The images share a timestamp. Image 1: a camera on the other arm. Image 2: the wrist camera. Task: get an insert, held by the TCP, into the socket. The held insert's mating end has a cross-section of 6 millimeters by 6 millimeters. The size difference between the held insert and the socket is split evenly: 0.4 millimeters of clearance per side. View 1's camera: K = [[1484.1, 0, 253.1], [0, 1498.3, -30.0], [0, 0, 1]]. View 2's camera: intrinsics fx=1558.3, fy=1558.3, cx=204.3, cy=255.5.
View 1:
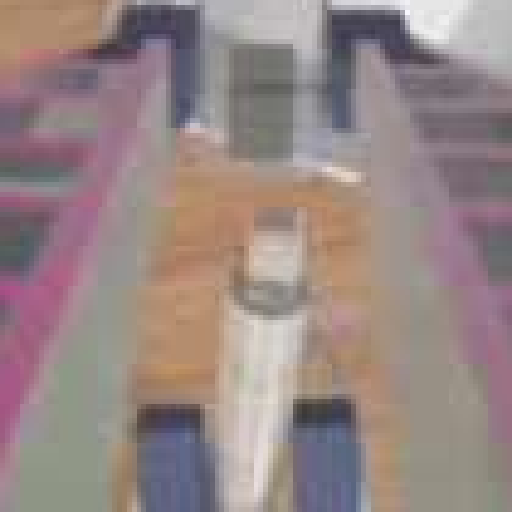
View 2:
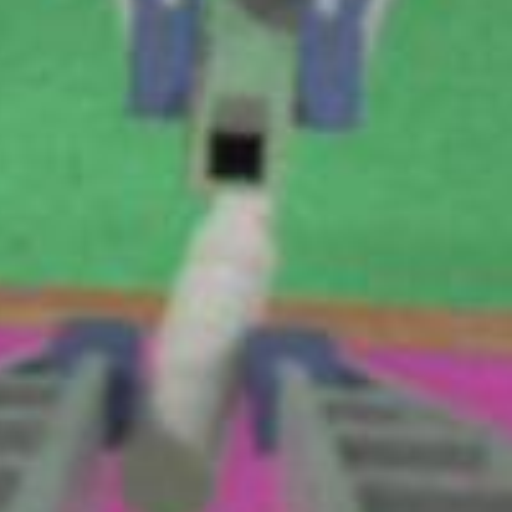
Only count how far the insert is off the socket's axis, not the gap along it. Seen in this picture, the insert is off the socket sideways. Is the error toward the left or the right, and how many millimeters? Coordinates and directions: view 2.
Toward the right, 2.2 mm
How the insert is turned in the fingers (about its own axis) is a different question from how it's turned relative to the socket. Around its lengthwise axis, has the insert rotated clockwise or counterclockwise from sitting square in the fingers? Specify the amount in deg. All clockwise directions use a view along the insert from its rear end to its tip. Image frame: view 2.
Can't tell exactly from this view: probably between 15 degrees clockwise and 13 degrees counterclockwise. A closer look or another angle would help.
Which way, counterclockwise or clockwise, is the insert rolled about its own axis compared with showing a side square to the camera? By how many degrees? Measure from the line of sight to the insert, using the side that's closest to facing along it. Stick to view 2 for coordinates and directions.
Can't tell exactly from this view: probably between 0 degrees and 28 degrees counterclockwise. A closer look or another angle would help.
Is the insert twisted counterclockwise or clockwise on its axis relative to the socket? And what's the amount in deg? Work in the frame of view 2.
Unclear from this view: probably between 20 degrees clockwise and 7 degrees counterclockwise. I'd look again from closer, or from another side.
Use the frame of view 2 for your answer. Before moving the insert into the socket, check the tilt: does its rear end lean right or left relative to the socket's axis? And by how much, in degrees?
5 degrees left
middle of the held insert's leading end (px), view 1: (277, 218)
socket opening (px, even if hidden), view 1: (259, 139)
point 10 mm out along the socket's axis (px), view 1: (258, 213)
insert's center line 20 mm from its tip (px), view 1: (260, 356)
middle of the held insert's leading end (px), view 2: (246, 212)
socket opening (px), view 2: (235, 157)
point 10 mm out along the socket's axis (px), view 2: (228, 200)
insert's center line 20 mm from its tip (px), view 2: (217, 305)
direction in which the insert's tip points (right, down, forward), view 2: [0.17, -0.50, 0.85]
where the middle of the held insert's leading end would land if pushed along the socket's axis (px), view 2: (252, 163)
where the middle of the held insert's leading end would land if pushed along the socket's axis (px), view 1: (279, 135)
